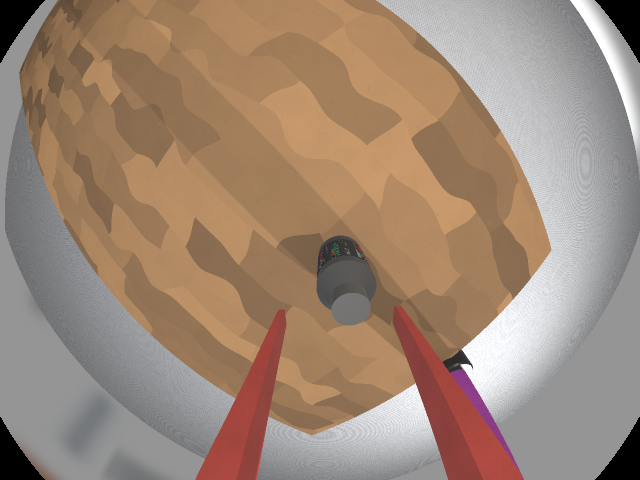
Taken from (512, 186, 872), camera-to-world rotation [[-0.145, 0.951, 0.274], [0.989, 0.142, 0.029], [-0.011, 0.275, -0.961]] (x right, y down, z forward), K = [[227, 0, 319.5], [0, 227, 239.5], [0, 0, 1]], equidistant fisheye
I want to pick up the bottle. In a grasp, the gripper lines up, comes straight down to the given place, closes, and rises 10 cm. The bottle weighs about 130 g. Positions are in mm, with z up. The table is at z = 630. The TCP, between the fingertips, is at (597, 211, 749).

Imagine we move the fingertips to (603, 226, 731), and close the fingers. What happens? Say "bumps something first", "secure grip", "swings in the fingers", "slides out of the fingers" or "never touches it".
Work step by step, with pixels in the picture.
Open fingertips: (309, 312) and (403, 307)
Their height above the table: 101 mm
Way in: clear.
The fingers overlap it by 8 mm from their tips.
Width at the pads: 28 mm
Once gripped, the pads press on it head-on.
Weight: about 130 g
Center of mass: (343, 273), 7 mm horizontally from the middle of where it's gripped
The pads can hold that.
Answer: secure grip

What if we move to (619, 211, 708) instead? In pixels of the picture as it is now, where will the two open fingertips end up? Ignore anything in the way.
(291, 309) and (374, 307)

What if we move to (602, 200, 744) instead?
(271, 315) and (375, 314)

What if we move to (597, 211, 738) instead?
(287, 307) and (389, 304)

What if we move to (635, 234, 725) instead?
(314, 340) and (398, 335)
